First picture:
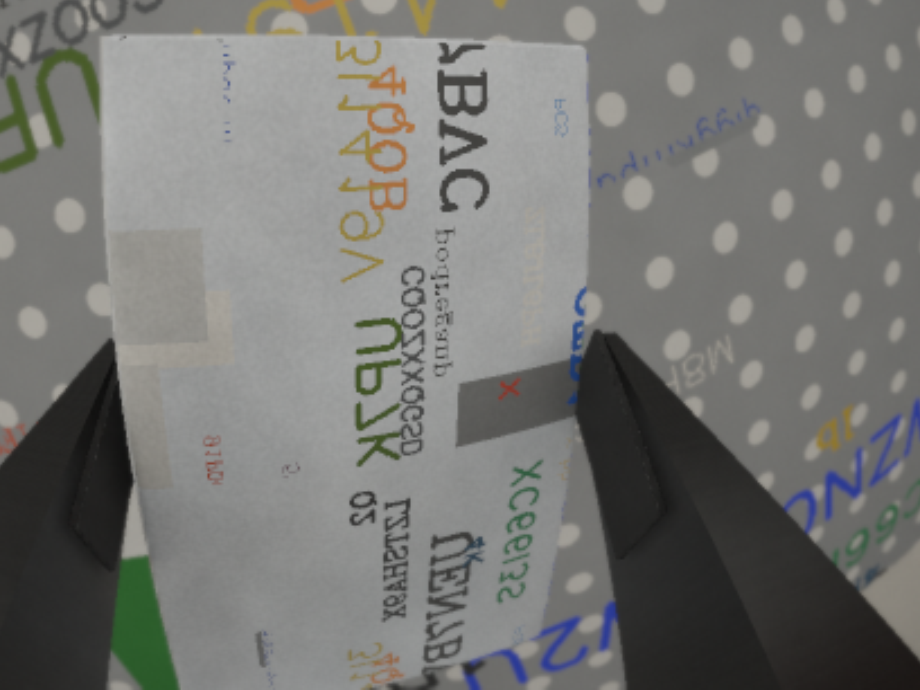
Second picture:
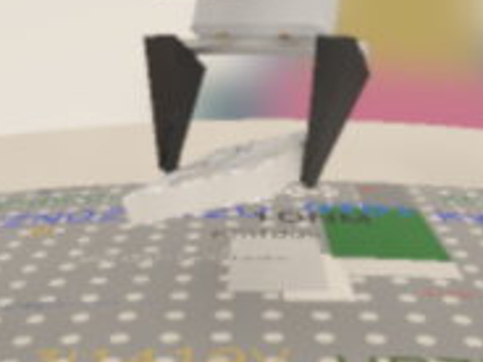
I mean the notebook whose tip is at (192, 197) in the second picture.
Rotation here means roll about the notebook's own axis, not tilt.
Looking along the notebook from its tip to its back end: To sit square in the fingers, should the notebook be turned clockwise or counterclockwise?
Clockwise
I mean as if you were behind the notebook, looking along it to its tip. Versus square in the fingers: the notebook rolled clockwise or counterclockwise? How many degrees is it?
Clockwise, 16°
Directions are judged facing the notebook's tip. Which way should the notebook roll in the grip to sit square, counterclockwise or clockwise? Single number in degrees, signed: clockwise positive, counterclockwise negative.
16
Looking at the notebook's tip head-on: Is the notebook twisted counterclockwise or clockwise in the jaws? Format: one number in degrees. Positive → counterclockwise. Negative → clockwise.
16
